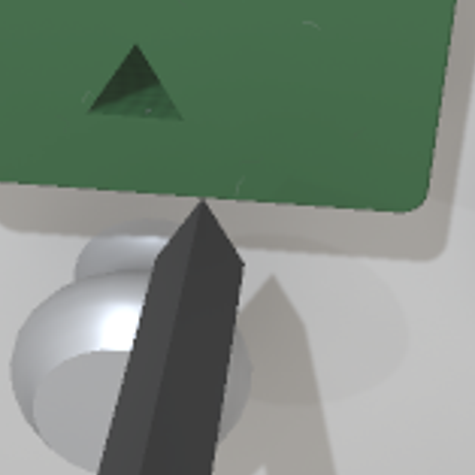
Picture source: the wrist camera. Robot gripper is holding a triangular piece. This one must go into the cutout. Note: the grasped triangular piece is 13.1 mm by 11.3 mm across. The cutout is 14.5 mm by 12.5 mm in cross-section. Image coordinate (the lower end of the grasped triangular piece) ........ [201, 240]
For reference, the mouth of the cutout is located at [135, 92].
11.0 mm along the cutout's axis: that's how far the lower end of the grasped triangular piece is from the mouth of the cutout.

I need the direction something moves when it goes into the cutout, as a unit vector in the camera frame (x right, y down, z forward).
[-0.02, -0.45, 0.89]

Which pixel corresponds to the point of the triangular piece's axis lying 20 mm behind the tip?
[180, 333]

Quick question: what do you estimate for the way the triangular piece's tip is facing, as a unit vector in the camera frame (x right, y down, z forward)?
[-0.02, -0.45, 0.89]

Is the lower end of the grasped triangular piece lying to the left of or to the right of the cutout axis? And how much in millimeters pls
15.1 mm right

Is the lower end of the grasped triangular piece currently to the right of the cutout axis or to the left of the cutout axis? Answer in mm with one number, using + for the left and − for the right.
-15.1

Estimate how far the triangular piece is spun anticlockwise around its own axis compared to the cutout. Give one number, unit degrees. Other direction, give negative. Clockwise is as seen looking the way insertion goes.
0

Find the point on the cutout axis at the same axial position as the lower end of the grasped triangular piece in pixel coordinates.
[121, 131]

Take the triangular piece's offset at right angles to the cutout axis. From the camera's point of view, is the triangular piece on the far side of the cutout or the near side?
The far side

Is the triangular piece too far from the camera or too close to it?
Too far from the camera, by 14.7 mm.

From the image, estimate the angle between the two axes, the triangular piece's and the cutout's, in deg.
0
